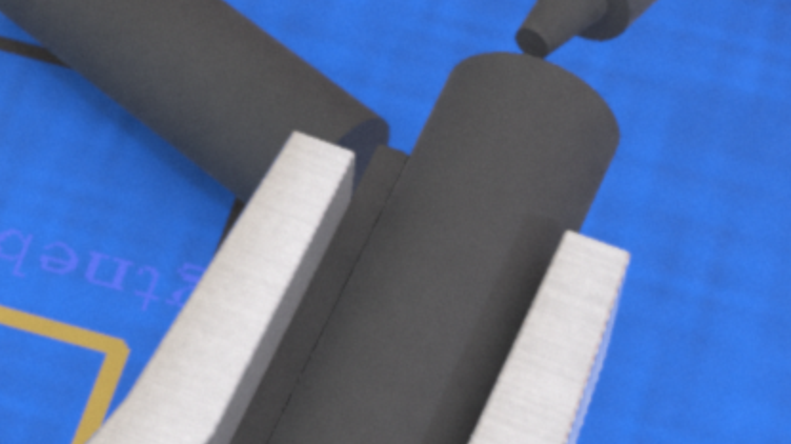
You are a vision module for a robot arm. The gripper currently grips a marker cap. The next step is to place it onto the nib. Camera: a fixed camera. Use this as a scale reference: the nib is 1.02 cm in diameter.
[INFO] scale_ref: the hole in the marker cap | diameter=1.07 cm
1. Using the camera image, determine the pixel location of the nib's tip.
[531, 44]
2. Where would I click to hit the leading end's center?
[533, 109]
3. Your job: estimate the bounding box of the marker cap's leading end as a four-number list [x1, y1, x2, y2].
[448, 49, 621, 167]
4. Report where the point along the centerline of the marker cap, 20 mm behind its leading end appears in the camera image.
[438, 311]
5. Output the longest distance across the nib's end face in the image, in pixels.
39
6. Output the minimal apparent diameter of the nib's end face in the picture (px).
24
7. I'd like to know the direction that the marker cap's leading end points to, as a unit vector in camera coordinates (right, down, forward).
[0.44, -0.80, 0.41]
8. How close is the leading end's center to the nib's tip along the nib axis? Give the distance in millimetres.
3.0 mm
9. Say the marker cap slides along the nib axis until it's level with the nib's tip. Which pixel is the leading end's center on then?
[554, 87]
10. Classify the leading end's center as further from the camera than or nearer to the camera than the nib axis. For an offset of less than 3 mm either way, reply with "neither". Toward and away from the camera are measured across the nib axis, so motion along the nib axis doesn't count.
neither
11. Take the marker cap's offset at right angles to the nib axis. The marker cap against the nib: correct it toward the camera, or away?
toward the camera
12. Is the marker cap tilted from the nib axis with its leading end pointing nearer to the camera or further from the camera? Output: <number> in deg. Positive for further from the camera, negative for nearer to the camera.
-2
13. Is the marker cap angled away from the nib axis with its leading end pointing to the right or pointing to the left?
Left
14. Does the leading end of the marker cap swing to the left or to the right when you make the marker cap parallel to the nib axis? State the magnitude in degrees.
15° right
